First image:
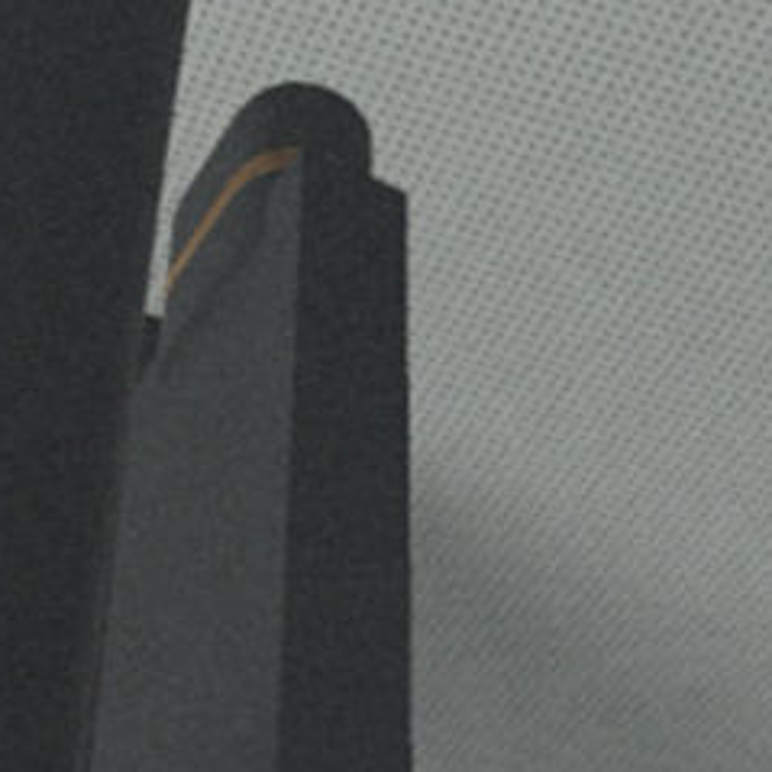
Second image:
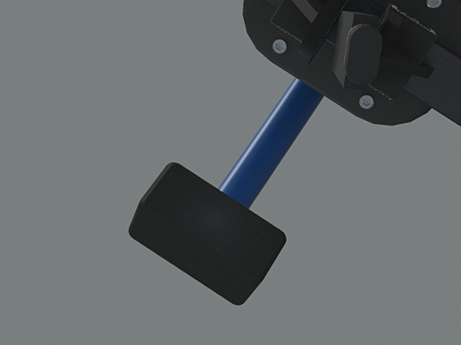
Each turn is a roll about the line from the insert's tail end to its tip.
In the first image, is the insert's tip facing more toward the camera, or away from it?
Away

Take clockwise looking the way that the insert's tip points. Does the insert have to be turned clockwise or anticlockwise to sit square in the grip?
Anticlockwise
